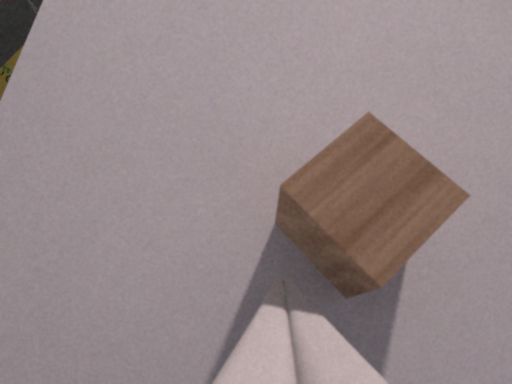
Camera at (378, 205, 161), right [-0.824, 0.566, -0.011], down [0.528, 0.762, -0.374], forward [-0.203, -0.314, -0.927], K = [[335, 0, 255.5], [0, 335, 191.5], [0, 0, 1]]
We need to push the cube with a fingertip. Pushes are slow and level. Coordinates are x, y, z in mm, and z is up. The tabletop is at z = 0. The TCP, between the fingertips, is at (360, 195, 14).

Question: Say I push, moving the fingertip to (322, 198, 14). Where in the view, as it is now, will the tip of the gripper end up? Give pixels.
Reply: (355, 236)

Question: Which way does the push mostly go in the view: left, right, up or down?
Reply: right

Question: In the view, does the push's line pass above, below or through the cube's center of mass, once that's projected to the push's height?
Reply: Below it

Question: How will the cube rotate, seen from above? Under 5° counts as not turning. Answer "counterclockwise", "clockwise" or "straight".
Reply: counterclockwise
